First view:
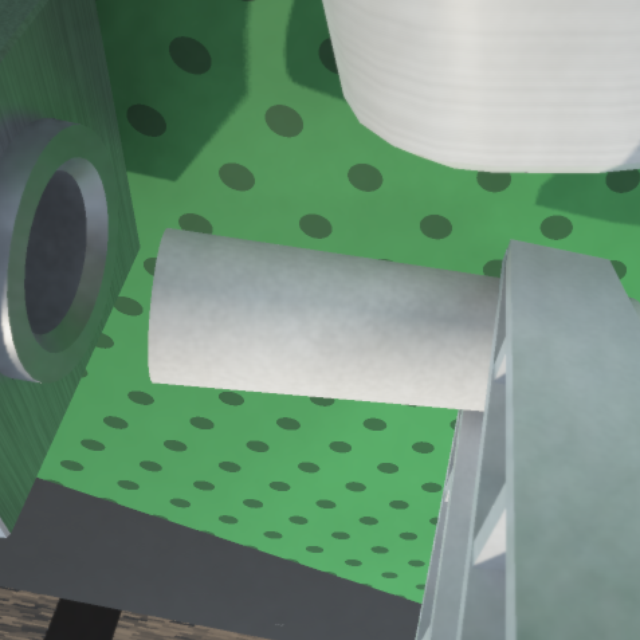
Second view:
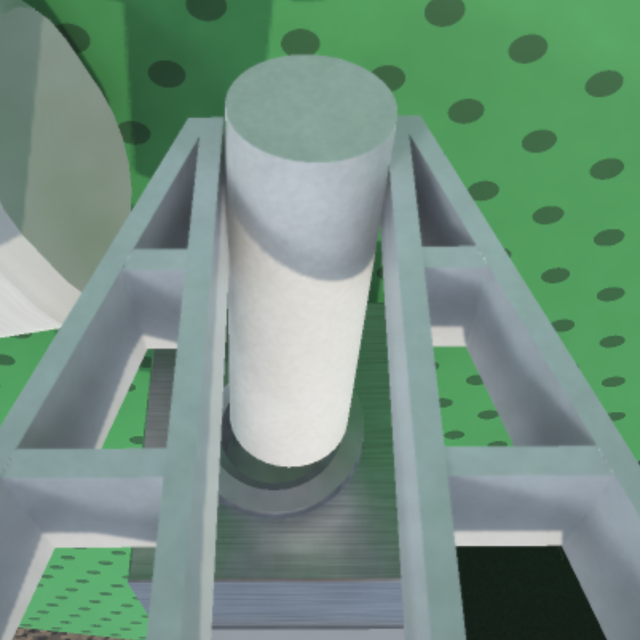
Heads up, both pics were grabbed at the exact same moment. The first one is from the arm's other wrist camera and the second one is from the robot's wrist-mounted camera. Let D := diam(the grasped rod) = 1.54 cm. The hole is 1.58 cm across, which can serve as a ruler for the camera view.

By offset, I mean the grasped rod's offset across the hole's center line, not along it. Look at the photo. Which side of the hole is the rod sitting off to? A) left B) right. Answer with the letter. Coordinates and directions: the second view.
B
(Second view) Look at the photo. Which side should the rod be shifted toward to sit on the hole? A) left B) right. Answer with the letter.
A
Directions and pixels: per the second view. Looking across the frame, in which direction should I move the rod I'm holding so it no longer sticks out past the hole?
To the left.
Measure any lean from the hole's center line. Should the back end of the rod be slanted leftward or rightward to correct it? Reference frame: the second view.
It should be slanted leftward.
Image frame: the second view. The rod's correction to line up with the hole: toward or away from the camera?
Away
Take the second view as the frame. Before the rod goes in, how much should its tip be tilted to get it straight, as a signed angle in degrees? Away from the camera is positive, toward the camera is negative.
+7°
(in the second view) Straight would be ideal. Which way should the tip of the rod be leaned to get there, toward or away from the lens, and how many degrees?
Away from the lens, 7°
